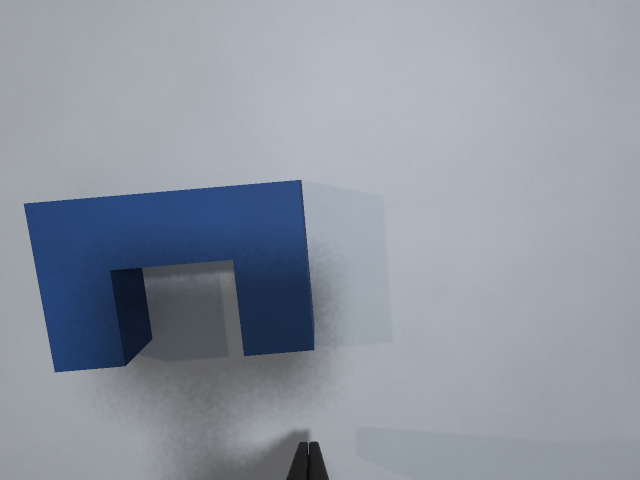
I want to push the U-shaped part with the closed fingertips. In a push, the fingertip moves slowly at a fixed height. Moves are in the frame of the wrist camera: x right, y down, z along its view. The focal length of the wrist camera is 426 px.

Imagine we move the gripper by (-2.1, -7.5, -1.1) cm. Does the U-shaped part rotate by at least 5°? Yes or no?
Yes
